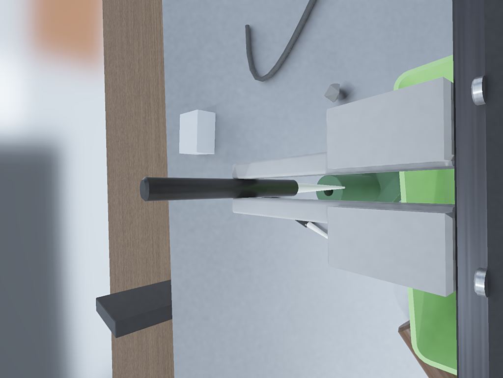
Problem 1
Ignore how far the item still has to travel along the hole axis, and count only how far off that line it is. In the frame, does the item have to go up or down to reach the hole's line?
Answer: It has to go down in the frame.

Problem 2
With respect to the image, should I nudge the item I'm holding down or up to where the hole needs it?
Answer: down

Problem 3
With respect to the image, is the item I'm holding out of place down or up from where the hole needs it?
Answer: up

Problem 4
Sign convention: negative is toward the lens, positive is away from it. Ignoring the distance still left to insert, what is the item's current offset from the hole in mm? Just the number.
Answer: -12

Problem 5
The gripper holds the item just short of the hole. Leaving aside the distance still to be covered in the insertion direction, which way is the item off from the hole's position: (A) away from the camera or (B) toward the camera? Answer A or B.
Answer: B

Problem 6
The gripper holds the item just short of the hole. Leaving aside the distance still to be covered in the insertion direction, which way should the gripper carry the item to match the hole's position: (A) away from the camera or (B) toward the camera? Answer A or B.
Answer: A

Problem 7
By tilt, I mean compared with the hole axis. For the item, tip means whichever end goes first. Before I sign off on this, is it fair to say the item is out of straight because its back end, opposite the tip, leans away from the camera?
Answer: Yes

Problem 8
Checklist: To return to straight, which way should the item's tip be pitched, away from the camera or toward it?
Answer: The tip should be pitched 2° away from the camera.

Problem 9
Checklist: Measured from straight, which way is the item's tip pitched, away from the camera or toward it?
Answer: The tip is pitched 2° toward the camera.
